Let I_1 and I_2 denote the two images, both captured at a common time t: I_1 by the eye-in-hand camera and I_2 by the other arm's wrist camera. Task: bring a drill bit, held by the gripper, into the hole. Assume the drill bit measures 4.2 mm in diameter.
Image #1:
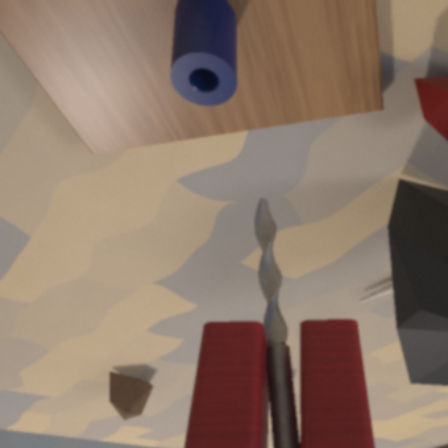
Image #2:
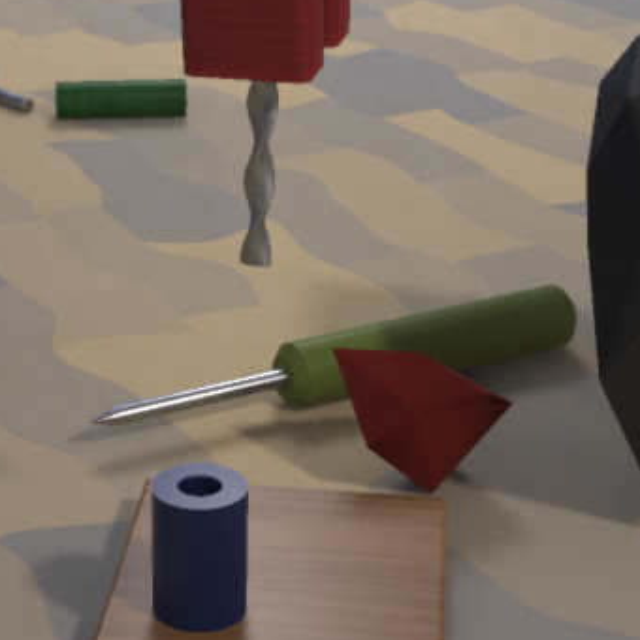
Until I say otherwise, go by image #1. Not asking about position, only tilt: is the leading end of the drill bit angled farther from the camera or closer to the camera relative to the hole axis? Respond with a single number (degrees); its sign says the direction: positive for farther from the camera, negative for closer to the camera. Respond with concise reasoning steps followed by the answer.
Leading end at (263, 204)
30 mm back along its center line: (277, 349)
If it were straight, that would be at (267, 349)
The difference has a component of 0.6 px farther from the camera
At about 2.44 px/mm, that's 0.6 / 2.44 = 0.2 mm
Its tail end leans asin(0.2 / 30) = 0° that way
So: 0
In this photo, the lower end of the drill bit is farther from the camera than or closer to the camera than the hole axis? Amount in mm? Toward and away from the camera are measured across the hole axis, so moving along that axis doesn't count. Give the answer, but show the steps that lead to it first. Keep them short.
Image #1: leading end at (263, 204), hole at (204, 80)
Image #2: leading end at (255, 264), hole at (199, 485)
Let g be the gap along the axis, d the offset away from image #1's camera, and s the offset to the right in image #1
s ≈ 11.4 mm
In image #1 it looks 20.4 mm out along the axis: 0.65 g + 0.76 d - 0.05 s = 20.4
In image #2 it looks 29.6 mm out along the axis: 0.88 g - 0.2 d + 0.43 s = 29.6
Solving: g = 28.7 mm, d = 3.0 mm
So: Farther, 3.0 mm
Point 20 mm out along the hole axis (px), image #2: (200, 351)
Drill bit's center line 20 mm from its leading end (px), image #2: (261, 118)
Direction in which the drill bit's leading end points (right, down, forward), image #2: [-0.02, 0.94, 0.35]
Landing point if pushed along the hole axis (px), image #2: (252, 454)
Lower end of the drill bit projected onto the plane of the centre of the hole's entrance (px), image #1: (260, 97)
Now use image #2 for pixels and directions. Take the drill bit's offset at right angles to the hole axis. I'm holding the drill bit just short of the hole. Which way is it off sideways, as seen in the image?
Right.
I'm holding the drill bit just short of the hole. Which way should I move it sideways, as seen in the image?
Left.
